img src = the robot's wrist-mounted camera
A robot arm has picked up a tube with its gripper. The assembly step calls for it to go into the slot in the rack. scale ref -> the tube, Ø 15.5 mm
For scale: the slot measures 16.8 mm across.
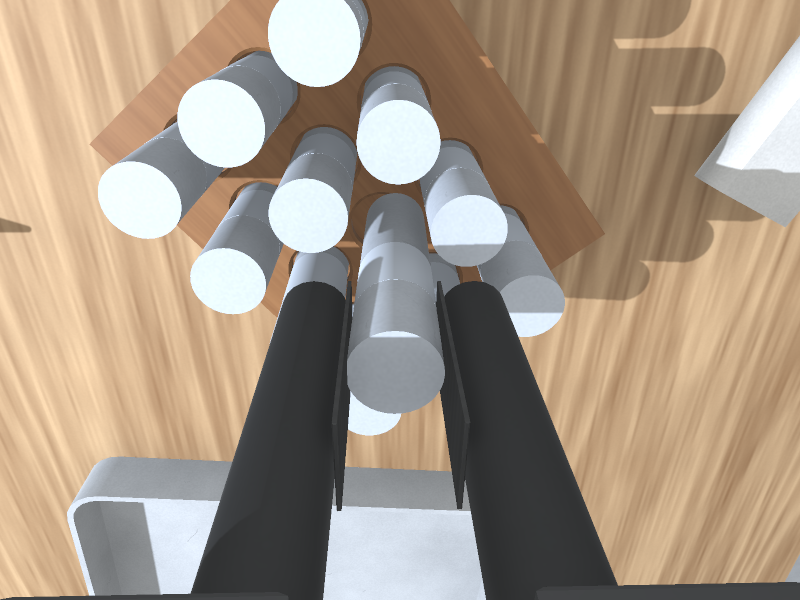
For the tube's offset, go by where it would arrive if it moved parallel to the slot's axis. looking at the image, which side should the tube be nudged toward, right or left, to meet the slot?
left
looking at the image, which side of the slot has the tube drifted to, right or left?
right
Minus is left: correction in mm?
-3.7 mm
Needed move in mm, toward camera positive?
-1.8 mm
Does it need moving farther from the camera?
Yes.
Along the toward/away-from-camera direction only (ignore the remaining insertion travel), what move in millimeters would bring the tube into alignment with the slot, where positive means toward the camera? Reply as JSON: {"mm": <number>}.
{"mm": -1.8}
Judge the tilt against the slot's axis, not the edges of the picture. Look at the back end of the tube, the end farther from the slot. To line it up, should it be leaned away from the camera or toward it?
Away
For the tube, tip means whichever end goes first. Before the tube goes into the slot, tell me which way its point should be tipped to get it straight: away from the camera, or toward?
Toward
